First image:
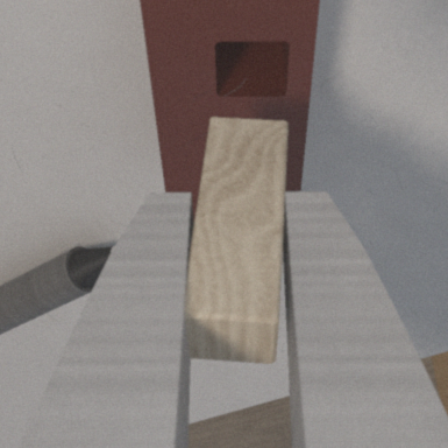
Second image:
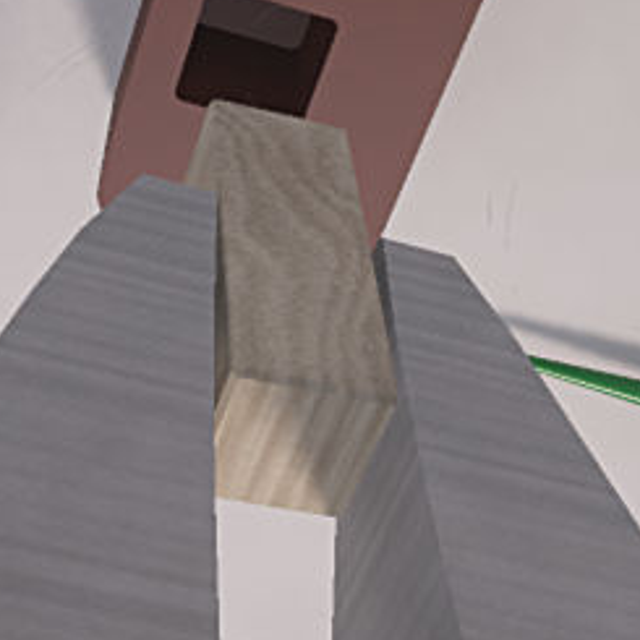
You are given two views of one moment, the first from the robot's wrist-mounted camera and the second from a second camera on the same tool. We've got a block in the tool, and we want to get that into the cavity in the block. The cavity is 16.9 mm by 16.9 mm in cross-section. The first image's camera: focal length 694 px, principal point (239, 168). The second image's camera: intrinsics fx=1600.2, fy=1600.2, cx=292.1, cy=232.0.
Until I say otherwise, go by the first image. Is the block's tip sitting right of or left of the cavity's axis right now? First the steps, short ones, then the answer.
Leading end at (249, 143), cavity at (251, 70)
Gap along the axis ≈ 23.9 mm
Pushed straight in, it lands at (247, 68)
Its miss has a component of 4.5 px left
Scale that way ≈ 4.28 px/mm
Offset = 4.5 / 4.28 = 1.1 mm
Answer: left
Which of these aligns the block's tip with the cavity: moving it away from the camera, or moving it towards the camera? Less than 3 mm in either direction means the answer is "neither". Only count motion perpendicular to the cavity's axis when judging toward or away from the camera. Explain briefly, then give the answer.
The first image: leading end at (249, 143), cavity at (251, 70)
The second image: leading end at (259, 169), cavity at (255, 60)
Let g be the gap along the axis, d the offset away from the first image's camera, and s the offset to the right in the first image
s ≈ -1.1 mm
In the first image it looks 15.3 mm out along the axis: 0.65 g + 0.76 d = 15.3
In the second image it looks 12.1 mm out along the axis: 0.48 g - 0.85 d - 0.2 s = 12.1
Solving: g = 24.0 mm, d = -0.4 mm
Answer: neither
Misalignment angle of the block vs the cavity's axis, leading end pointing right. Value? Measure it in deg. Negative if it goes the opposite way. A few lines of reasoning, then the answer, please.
Leading end at (249, 143)
30 mm back along its center line: (237, 264)
If it were straight, that would be at (251, 264)
The difference has a component of 14.2 px left
At about 5.49 px/mm, that's 14.2 / 5.49 = 2.6 mm
Its back end leans asin(2.6 / 30) = 5° that way, so its leading end points right
Answer: 5
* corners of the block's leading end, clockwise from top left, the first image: (213, 117), (285, 121), (282, 168), (215, 164)
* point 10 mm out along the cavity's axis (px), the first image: (252, 99)
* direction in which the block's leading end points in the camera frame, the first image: [0.08, -0.75, 0.65]
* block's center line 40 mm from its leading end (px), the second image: (287, 409)
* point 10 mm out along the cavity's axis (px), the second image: (253, 101)
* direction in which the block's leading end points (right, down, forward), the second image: [-0.08, -0.59, 0.80]
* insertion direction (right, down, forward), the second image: [0.00, -0.57, 0.82]
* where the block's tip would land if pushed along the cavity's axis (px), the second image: (262, 66)
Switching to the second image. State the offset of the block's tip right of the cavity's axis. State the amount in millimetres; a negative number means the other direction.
0.9
